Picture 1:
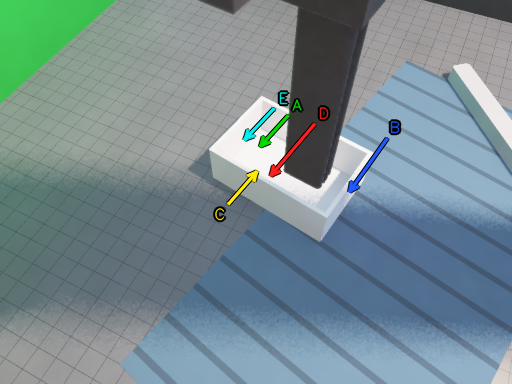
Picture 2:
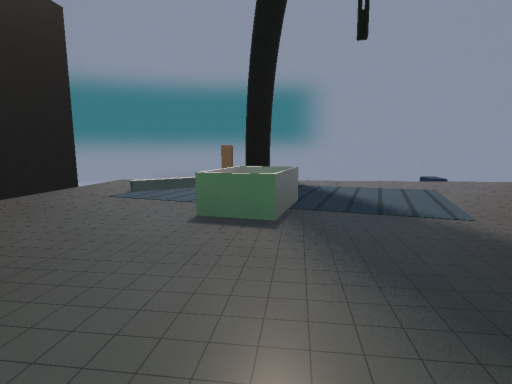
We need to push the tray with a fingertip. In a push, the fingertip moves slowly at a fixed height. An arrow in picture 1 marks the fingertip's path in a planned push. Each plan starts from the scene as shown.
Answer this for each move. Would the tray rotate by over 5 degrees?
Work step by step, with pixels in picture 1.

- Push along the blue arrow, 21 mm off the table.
Center of mass: [289, 169]
Path: [386, 138] to [350, 190]
Looking along the push, its line passes 64 mm left of the center of mass.
Pushing on the left turns it clockwise.
Answer: Yes

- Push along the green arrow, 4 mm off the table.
Center of mass: [289, 169]
Path: [287, 115] to [260, 145]
Looking along the push, its line passes 47 mm right of the center of mass.
Pushing on the right turns it counterclockwise.
Answer: Yes

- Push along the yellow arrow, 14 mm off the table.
Center of mass: [289, 169]
Path: [228, 203] to [256, 172]
Looking along the push, its line passes 26 mm left of the center of mass.
Pushing on the left turns it clockwise.
Answer: Yes
